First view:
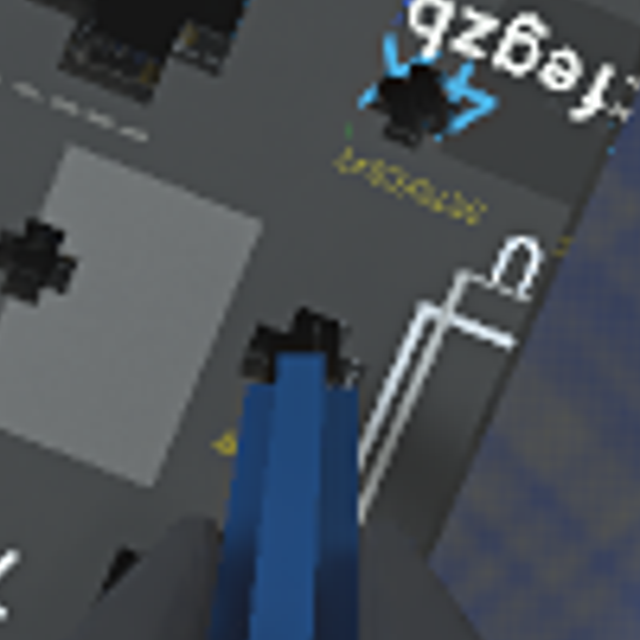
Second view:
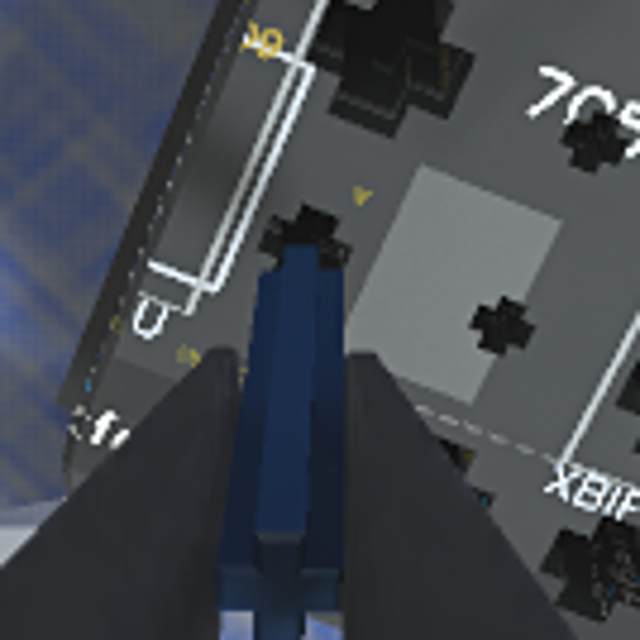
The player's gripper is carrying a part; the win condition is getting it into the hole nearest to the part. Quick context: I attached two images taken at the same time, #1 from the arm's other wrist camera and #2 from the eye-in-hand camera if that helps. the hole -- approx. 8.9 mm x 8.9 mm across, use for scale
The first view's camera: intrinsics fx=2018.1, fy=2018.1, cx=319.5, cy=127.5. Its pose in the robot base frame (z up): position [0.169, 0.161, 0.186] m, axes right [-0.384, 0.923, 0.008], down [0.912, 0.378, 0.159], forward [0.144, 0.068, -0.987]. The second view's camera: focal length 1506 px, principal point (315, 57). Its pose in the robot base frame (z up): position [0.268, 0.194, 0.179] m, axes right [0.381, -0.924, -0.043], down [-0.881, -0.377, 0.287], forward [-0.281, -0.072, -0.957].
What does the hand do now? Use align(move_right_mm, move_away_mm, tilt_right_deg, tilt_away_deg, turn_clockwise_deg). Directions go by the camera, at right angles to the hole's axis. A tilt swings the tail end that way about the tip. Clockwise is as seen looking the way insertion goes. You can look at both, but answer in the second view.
align(0.0, 0.1, -1, 4, 22)
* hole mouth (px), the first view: (302, 370)
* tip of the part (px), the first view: (301, 405)
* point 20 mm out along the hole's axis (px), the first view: (302, 455)
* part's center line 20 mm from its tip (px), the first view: (293, 522)
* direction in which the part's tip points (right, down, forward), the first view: [0.02, -0.22, 0.97]
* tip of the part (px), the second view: (301, 284)
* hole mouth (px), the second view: (305, 248)
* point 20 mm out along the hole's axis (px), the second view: (294, 341)
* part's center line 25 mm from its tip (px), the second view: (292, 401)
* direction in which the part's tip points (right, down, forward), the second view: [0.02, -0.22, 0.97]
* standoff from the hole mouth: 8.6 mm
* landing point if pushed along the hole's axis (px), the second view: (305, 247)
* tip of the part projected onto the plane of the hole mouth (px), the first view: (301, 371)
